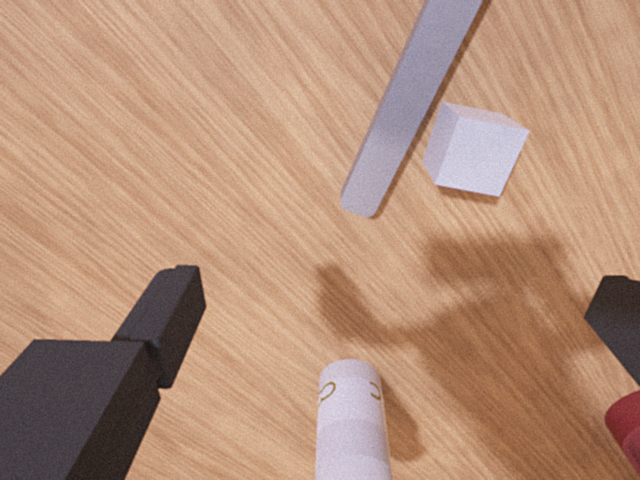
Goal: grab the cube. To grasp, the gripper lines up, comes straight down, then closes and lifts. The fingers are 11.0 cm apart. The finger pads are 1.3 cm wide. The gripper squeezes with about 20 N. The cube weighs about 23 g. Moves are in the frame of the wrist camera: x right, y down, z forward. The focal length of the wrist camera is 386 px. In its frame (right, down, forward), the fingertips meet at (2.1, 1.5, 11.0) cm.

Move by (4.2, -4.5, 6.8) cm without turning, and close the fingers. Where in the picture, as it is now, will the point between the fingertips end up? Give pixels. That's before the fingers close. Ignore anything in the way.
(458, 174)

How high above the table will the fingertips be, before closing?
1.8 cm

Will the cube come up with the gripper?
Yes

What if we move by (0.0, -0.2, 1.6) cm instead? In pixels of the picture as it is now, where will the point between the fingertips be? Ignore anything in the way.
(385, 280)

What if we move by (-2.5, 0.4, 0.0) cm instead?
(308, 305)
